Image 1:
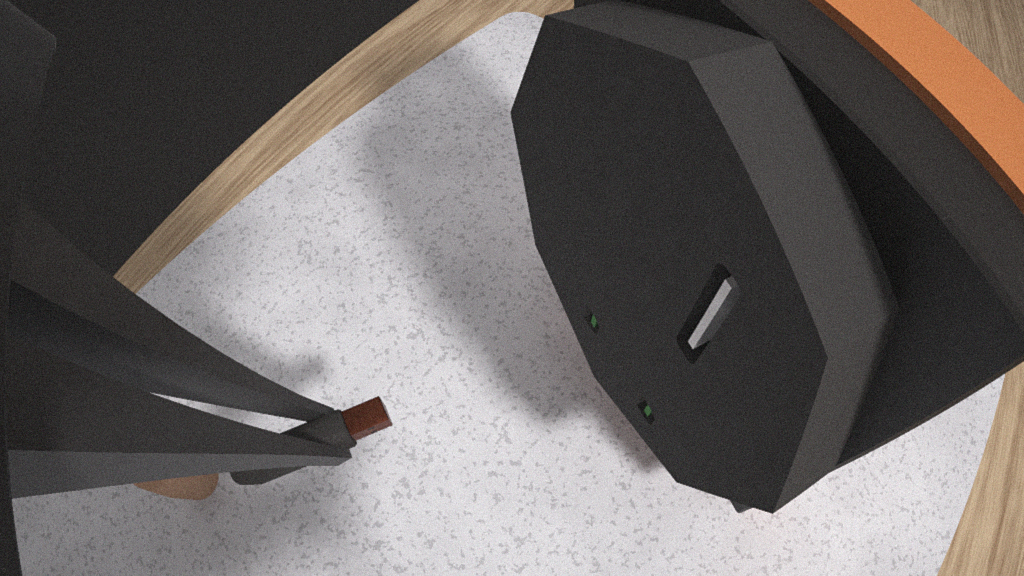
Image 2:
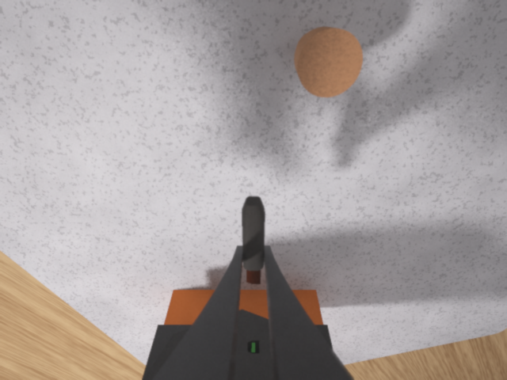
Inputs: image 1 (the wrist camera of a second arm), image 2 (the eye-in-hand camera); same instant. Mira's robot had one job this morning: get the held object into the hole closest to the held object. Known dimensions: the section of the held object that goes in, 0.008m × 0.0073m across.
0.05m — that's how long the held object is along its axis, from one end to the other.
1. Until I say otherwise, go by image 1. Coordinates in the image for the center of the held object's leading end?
(386, 411)
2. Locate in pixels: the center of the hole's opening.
(591, 321)
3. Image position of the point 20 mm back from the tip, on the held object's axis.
(323, 437)
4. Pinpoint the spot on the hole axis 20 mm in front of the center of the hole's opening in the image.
(532, 348)
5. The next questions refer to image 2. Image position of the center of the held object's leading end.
(253, 278)
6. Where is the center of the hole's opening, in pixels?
(253, 346)
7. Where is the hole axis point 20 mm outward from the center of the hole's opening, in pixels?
(253, 329)
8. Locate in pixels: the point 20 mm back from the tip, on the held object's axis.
(253, 250)
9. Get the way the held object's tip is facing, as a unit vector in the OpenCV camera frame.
[0.00, 0.84, 0.55]
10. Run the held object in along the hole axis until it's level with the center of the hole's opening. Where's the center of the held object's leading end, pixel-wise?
(253, 346)
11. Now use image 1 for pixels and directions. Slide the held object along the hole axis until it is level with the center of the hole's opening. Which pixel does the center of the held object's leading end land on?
(591, 321)
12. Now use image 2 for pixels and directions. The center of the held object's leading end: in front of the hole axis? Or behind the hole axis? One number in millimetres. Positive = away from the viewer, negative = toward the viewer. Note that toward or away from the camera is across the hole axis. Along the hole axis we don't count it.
0.1
